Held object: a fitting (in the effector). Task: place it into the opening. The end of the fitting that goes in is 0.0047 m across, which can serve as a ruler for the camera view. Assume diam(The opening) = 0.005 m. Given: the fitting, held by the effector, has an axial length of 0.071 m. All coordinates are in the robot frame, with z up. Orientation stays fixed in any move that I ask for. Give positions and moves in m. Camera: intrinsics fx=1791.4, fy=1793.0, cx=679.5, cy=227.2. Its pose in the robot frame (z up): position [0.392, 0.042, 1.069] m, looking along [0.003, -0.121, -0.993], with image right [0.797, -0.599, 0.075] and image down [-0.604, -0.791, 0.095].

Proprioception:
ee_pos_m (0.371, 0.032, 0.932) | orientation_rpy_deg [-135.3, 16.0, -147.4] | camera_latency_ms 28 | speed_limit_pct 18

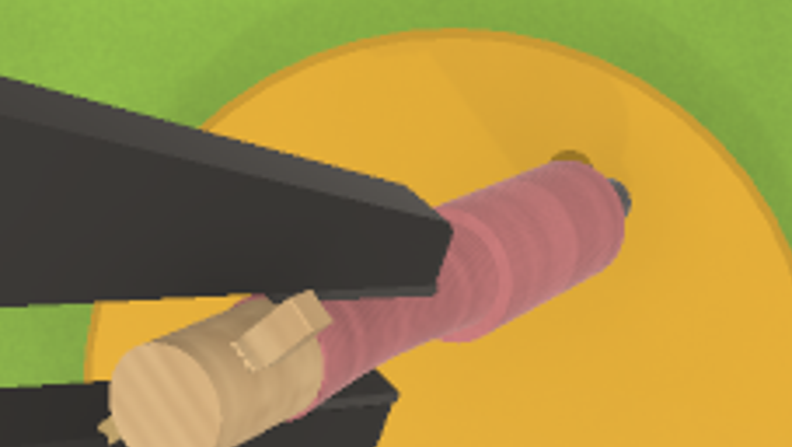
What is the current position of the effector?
(0.371, 0.032, 0.932)
